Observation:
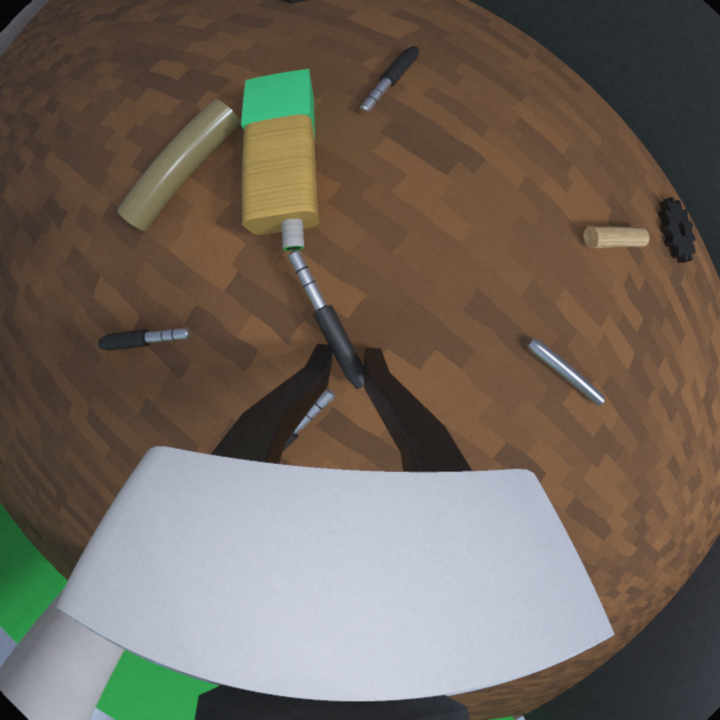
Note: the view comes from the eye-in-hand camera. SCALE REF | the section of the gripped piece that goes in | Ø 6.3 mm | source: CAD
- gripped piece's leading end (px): [293, 252]
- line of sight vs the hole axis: 76 degrees
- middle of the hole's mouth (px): [293, 248]
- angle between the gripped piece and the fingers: 78 degrees
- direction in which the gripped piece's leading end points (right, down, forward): [-0.45, -0.87, -0.19]
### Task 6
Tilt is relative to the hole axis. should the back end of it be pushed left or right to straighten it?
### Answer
left
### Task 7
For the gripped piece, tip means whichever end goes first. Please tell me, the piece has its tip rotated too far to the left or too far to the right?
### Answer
Too far to the left.
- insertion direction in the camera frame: [-0.09, -0.99, -0.15]
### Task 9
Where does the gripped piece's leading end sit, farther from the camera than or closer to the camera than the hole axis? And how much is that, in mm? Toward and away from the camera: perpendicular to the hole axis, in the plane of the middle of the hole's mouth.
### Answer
1 mm farther
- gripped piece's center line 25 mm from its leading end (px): [317, 299]
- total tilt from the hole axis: 22 degrees
